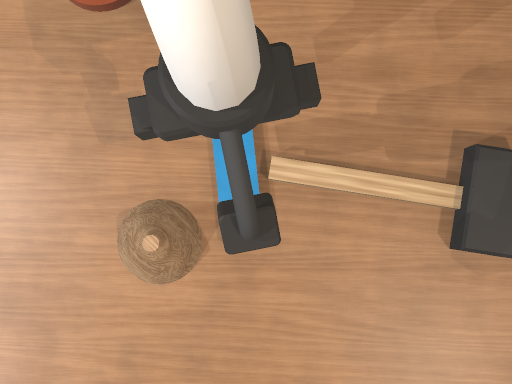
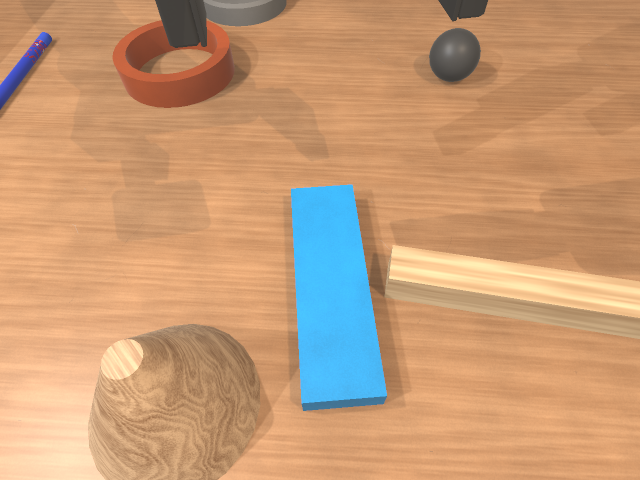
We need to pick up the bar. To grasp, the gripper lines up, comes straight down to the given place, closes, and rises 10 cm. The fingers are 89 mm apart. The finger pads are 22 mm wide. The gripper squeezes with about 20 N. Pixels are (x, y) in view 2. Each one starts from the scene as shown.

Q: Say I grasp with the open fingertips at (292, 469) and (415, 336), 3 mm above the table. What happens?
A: It slips out as the fingers close.

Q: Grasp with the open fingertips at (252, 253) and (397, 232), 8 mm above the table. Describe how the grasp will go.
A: It's held firmly, and lifts cleanly.

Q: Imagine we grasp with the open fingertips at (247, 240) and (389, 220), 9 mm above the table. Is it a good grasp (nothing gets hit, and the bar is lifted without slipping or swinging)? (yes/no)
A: yes

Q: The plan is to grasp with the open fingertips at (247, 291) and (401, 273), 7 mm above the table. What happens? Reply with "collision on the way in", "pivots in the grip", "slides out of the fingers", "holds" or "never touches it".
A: collision on the way in

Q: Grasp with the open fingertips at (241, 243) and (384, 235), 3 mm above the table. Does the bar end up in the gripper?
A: Yes.

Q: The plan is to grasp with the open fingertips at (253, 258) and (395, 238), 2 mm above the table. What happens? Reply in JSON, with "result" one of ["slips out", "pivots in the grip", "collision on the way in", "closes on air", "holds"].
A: {"result": "holds"}
